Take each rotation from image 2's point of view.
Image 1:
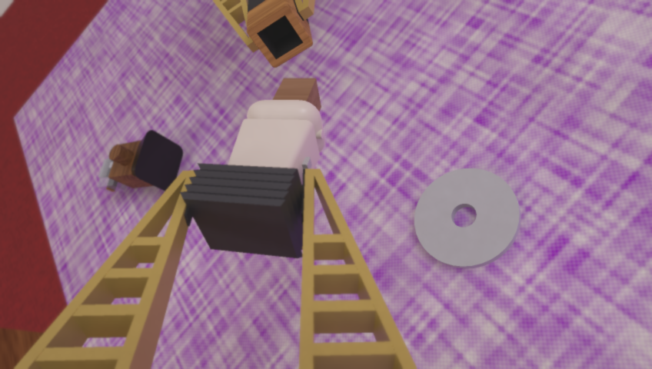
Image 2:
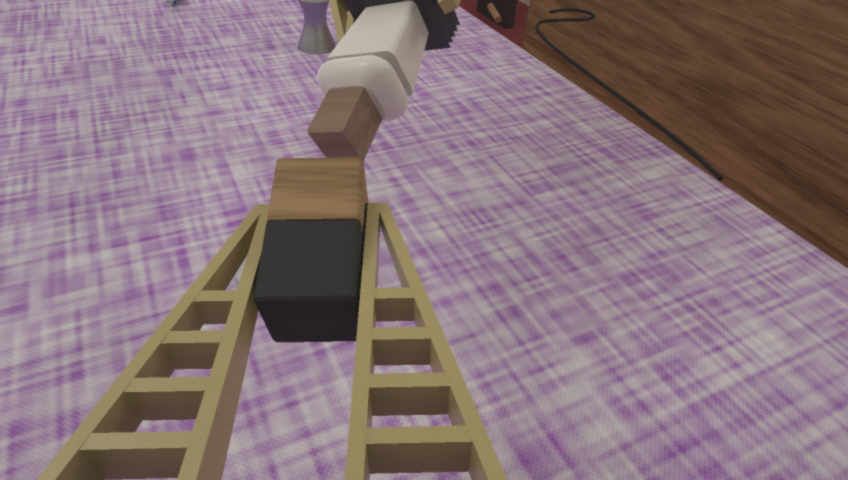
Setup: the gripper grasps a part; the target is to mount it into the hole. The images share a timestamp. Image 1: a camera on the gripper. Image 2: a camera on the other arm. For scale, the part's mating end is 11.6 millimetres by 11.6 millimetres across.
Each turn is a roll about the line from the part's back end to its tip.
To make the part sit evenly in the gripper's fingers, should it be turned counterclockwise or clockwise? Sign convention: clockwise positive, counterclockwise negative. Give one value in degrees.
-8

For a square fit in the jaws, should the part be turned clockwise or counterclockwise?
counterclockwise
